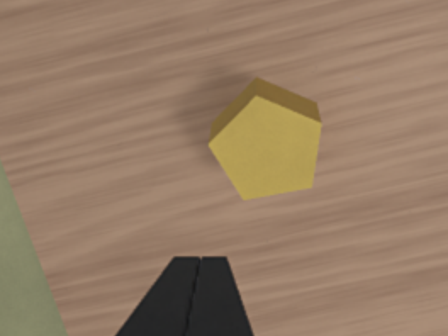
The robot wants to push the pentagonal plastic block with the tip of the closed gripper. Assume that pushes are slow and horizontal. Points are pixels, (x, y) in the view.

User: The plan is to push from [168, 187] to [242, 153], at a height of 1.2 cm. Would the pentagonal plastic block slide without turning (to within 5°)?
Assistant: Yes.
